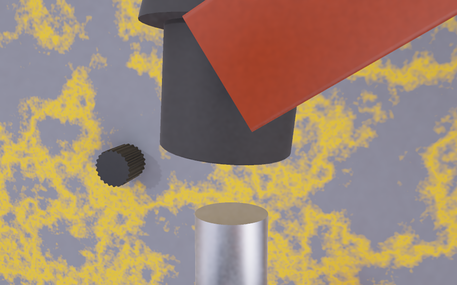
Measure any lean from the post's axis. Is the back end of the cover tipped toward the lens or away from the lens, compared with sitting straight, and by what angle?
Toward the lens, 8°

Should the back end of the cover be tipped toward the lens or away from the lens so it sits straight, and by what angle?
Away from the lens, 8°

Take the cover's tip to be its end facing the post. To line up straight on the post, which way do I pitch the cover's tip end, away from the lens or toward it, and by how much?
Toward the lens, 8°

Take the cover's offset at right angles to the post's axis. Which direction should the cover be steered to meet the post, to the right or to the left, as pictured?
It should be steered to the right.

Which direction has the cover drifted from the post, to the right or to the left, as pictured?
It has drifted to the left.

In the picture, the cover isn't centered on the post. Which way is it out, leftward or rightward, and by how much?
Leftward, 1.3 mm

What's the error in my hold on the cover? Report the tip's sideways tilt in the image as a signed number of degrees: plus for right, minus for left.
-5°

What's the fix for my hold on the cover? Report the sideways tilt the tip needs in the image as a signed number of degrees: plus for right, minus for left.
5°

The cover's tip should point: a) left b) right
b

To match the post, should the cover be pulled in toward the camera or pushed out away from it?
Pulled in

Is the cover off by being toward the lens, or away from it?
Away from the lens, 1.7 mm.

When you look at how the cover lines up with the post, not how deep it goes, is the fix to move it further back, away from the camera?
No
